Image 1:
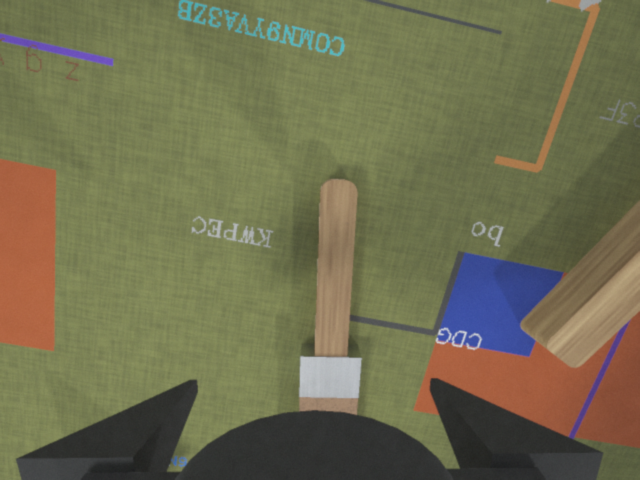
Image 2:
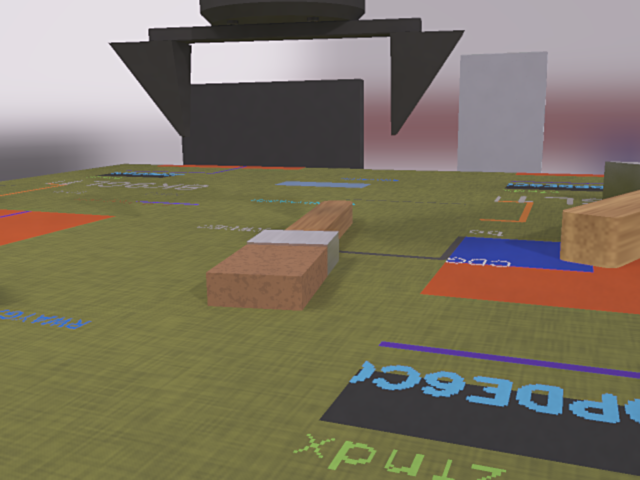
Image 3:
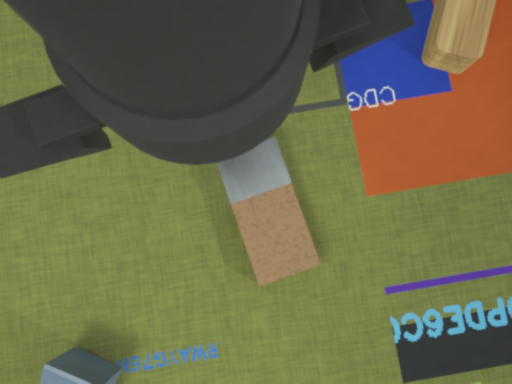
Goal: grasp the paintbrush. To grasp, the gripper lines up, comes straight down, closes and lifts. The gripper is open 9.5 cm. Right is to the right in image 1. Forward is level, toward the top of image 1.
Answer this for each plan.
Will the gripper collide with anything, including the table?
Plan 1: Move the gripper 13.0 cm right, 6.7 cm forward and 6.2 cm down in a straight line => Yes
